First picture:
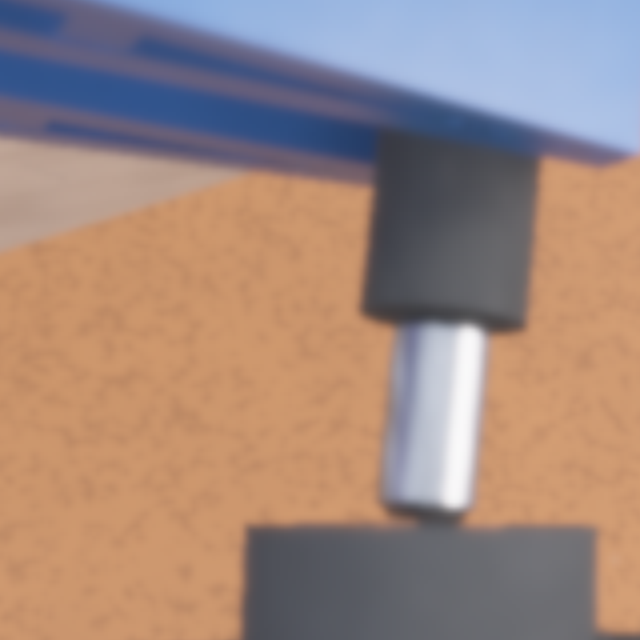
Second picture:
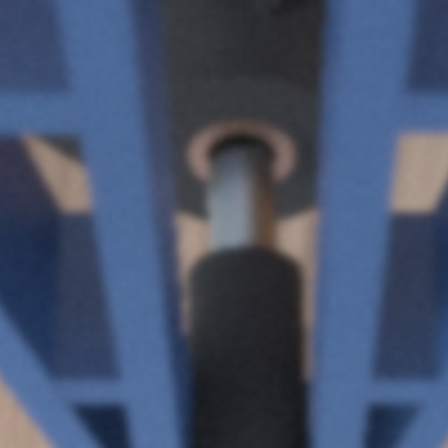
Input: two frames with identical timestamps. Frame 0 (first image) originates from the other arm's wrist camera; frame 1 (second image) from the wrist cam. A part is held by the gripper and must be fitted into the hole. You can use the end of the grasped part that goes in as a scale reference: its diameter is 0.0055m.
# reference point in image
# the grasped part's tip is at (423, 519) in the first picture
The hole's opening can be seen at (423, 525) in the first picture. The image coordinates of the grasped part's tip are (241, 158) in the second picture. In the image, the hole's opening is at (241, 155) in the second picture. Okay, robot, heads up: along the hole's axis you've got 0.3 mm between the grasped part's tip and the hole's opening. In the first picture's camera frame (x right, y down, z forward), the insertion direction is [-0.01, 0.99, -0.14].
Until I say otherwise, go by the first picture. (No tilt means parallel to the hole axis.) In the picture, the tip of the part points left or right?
left

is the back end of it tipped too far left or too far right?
right

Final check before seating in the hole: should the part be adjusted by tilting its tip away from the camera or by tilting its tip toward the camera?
It should be adjusted by tilting its tip 4° away from the camera.

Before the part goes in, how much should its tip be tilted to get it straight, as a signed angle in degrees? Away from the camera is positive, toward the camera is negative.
+4°
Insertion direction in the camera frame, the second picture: [0.00, -0.90, 0.43]
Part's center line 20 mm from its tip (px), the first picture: (458, 165)
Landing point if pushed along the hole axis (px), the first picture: (423, 525)
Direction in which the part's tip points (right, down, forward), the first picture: [-0.07, 0.98, -0.21]
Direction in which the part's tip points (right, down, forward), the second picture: [-0.03, -0.94, 0.35]

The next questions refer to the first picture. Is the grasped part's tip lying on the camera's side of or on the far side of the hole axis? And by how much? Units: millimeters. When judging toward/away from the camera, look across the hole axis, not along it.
0.0 mm
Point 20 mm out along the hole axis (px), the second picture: (240, 361)
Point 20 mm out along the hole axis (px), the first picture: (432, 163)
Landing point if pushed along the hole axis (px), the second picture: (241, 155)
